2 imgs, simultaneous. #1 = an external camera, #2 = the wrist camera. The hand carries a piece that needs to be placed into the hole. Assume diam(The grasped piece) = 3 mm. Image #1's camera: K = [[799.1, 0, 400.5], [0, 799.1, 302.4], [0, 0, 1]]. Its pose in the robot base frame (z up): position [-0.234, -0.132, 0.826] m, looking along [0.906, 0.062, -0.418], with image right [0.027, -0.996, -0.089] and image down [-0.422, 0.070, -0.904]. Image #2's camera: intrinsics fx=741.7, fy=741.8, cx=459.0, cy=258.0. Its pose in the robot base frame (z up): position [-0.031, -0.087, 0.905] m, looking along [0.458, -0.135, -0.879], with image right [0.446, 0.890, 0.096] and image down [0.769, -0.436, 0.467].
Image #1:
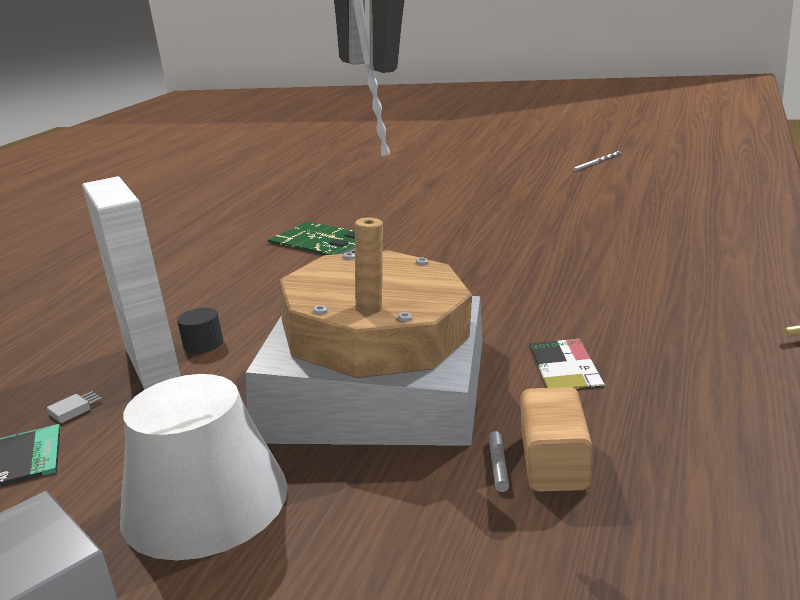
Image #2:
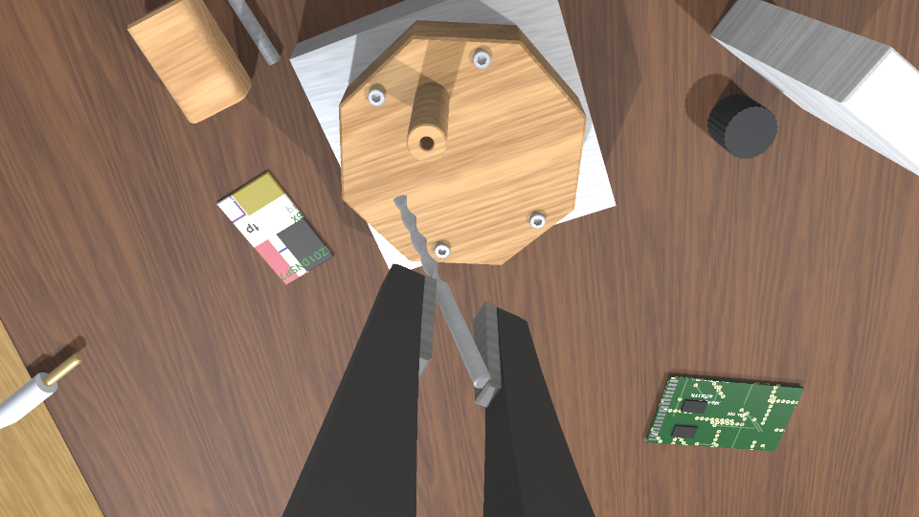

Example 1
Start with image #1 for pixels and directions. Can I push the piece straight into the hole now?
Not yet. Tilt the piece's back end 11° to the right and 18° nearer to the camera, pivoting on its leading end. Shift the piece 5.6 mm to the left and 0.5 mm nearer to the camera. Then slide it straight in.
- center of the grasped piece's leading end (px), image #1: (386, 155)
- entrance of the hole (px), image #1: (368, 221)
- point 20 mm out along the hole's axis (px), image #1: (368, 164)
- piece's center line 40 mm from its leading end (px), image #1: (363, 31)
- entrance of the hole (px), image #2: (426, 143)
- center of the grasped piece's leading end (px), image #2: (400, 198)
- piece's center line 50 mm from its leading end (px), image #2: (477, 369)
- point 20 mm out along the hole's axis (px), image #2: (422, 178)
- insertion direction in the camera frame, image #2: [0.01, -0.50, 0.86]
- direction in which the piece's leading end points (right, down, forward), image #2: [-0.31, -0.61, 0.73]
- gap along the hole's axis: 23.1 mm
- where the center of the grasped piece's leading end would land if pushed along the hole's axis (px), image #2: (407, 156)
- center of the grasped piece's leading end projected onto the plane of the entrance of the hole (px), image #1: (385, 221)
